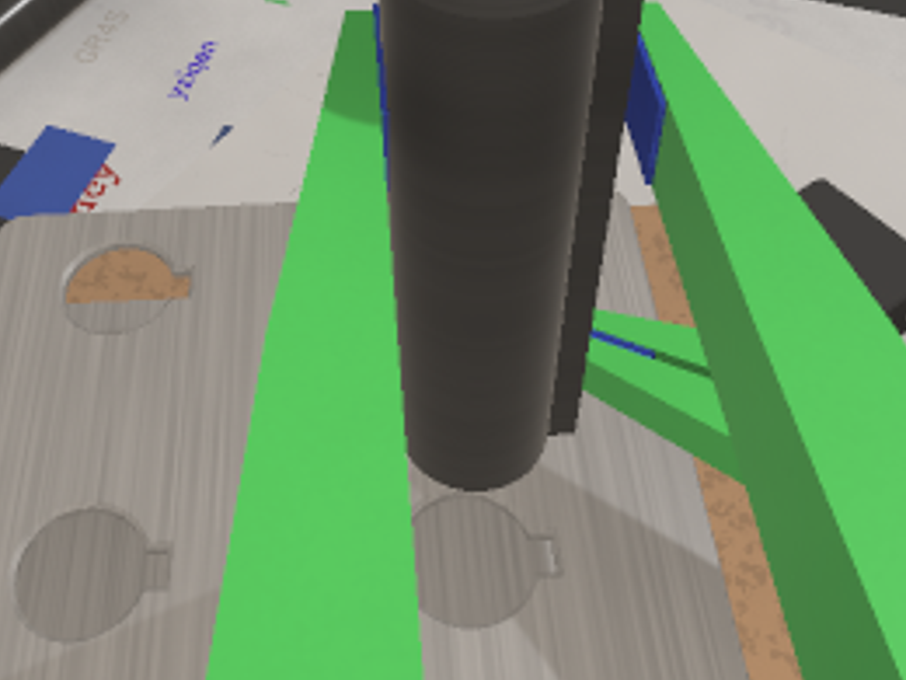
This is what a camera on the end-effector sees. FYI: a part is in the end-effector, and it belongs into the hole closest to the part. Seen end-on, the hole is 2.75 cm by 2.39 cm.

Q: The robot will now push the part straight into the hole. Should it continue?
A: Yes. It's lined up and straight, so slide it straight in.
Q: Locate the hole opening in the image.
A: [466, 554]
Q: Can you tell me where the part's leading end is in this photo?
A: [471, 424]
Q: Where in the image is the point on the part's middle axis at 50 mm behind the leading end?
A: [480, 217]
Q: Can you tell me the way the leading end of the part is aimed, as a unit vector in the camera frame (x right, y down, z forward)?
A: [0.07, 0.72, 0.69]
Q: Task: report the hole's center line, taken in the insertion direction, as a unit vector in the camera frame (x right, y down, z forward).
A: [0.07, 0.72, 0.69]
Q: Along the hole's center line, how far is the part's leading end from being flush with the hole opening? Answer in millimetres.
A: 44.1 mm
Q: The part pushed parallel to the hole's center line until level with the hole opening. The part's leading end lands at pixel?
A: [466, 552]
